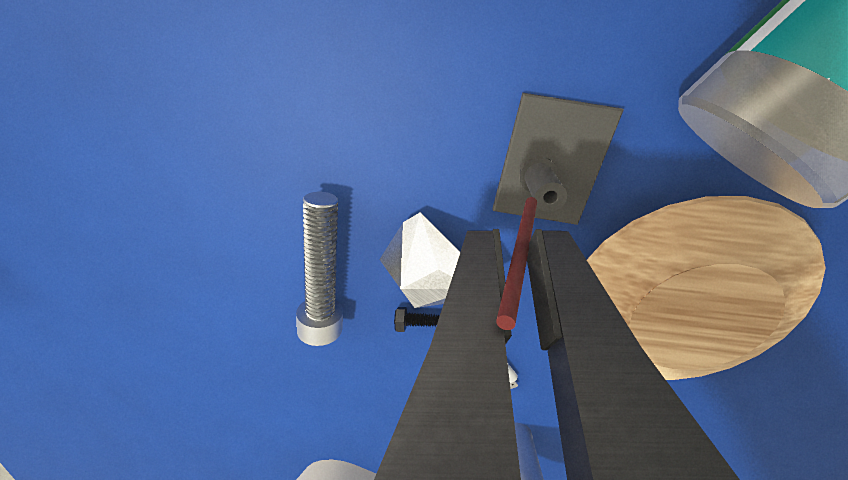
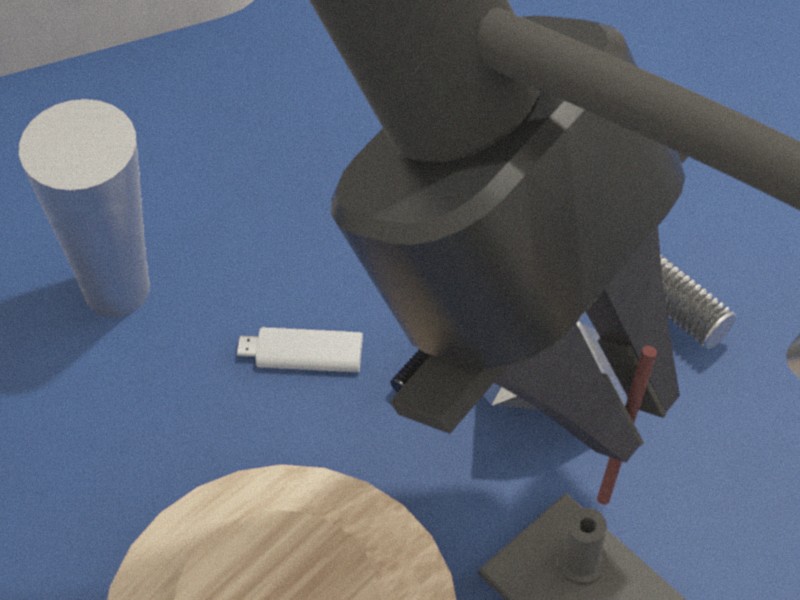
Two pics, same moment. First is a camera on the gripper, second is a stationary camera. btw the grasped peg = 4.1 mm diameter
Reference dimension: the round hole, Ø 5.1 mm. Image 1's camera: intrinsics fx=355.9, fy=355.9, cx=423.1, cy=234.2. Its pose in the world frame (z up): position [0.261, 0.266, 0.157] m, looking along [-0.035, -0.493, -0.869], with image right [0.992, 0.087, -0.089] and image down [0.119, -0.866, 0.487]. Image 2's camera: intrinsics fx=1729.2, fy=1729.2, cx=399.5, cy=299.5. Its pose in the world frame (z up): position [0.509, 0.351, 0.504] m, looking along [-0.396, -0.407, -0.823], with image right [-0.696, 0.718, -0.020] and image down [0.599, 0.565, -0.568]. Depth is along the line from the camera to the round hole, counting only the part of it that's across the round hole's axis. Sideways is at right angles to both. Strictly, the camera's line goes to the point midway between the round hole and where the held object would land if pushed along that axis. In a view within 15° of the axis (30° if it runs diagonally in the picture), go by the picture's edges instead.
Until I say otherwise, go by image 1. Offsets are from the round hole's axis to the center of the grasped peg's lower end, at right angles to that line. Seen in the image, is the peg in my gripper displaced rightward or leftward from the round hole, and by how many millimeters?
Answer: Leftward, 7 mm
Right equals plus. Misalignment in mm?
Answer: -7 mm
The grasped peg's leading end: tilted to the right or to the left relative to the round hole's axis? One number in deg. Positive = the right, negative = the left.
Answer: +13
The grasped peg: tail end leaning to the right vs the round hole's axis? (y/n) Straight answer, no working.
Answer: no
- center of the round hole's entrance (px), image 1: [550, 197]
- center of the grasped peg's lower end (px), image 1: [531, 202]
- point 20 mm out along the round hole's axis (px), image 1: [564, 221]
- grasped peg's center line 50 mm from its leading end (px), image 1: [514, 283]
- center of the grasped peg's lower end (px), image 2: [603, 499]
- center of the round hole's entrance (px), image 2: [587, 525]
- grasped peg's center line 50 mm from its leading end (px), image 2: [638, 386]
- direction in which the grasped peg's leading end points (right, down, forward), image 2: [-0.12, 0.72, 0.68]
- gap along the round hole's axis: 5 mm
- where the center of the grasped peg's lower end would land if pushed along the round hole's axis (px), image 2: [602, 506]
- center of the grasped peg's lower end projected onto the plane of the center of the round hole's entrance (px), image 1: [529, 197]
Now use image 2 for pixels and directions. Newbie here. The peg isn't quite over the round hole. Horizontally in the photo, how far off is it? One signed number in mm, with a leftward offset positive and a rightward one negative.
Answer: -4 mm
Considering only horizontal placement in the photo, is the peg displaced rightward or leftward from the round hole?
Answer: It's displaced rightward.
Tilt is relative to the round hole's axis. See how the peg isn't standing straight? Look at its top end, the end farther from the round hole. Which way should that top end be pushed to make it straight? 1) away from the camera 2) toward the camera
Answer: 2
